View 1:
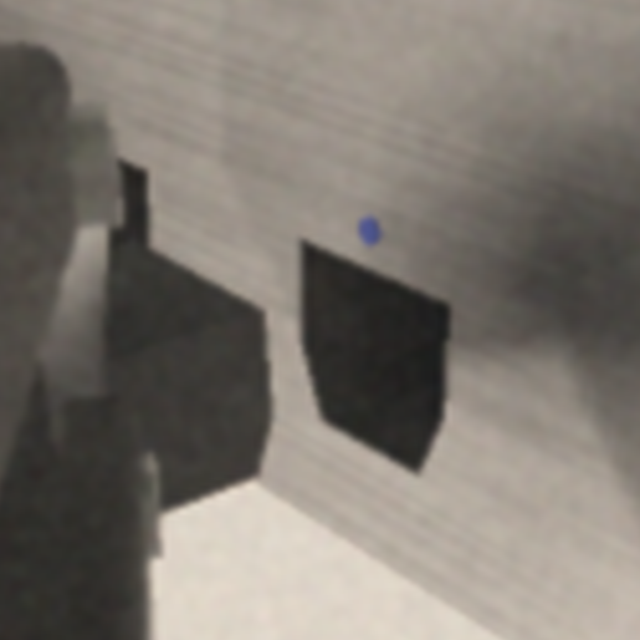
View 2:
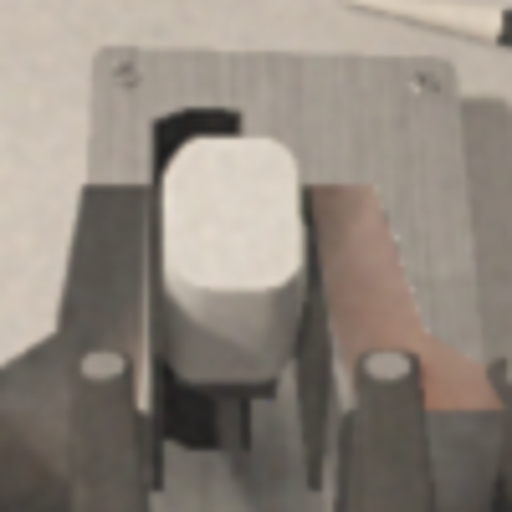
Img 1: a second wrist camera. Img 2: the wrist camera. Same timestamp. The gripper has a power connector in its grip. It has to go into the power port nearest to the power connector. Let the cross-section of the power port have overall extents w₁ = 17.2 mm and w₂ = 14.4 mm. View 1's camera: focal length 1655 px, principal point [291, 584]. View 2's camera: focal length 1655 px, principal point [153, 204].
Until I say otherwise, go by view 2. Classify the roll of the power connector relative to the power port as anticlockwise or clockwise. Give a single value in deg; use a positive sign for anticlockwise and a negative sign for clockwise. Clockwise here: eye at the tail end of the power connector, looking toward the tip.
0
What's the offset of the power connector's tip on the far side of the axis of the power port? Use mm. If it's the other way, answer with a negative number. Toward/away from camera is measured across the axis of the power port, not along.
3
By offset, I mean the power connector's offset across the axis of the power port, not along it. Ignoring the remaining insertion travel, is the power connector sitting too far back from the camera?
Yes.
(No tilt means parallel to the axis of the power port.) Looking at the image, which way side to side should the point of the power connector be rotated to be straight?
Left
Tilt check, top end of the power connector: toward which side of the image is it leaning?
Left
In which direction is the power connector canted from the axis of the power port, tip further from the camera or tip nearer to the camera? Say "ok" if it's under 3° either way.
ok
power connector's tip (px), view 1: [209, 362]
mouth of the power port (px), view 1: [369, 361]
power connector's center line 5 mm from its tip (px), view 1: [148, 383]
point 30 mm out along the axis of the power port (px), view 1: [5, 474]
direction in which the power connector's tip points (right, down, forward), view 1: [0.82, -0.35, 0.45]
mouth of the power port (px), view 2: [200, 393]
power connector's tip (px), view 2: [223, 343]
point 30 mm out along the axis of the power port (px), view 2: [220, 310]
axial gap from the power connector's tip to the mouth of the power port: 12 mm
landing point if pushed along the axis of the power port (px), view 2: [214, 375]
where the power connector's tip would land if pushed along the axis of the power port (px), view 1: [346, 322]
